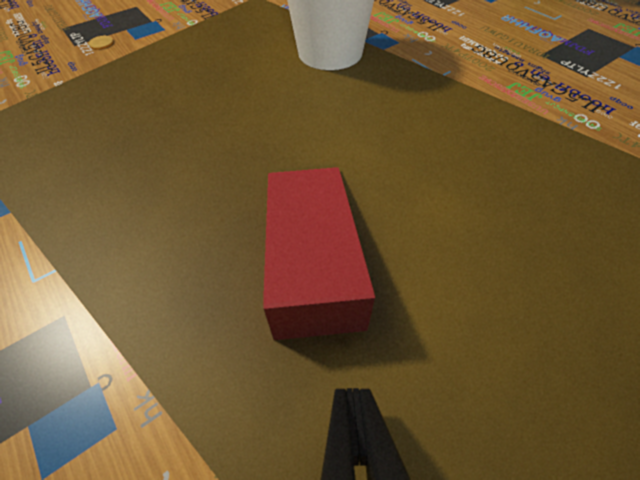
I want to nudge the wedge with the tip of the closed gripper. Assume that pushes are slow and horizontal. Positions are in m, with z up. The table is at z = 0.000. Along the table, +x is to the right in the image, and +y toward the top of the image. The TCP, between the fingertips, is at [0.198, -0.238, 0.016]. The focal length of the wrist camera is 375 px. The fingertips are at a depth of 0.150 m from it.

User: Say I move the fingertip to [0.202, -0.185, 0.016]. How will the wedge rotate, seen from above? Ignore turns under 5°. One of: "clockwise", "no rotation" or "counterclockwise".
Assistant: counterclockwise

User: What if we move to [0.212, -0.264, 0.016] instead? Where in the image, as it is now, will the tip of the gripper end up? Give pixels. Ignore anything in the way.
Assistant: [396, 468]

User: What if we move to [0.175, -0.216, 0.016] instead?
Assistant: [296, 338]

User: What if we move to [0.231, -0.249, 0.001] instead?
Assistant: [431, 427]

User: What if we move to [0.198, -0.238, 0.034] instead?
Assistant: [355, 379]
